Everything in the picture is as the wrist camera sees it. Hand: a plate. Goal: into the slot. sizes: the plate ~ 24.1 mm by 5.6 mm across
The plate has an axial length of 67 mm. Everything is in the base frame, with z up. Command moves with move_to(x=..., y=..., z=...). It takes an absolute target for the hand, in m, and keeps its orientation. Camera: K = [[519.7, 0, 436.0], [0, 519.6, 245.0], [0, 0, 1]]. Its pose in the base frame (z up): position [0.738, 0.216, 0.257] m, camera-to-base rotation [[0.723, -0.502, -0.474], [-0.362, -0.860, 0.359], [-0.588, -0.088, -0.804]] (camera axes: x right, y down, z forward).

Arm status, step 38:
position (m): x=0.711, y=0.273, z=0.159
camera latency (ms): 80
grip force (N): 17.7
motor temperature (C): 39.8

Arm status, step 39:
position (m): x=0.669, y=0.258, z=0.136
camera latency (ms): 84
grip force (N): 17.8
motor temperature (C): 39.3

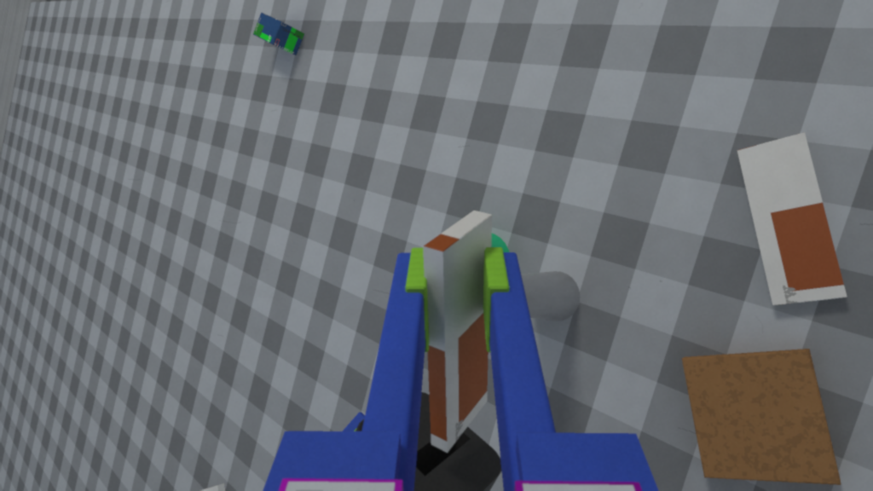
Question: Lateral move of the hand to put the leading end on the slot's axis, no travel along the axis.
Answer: move_to(x=0.668, y=0.259, z=0.137)
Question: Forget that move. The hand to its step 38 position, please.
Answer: move_to(x=0.711, y=0.273, z=0.159)
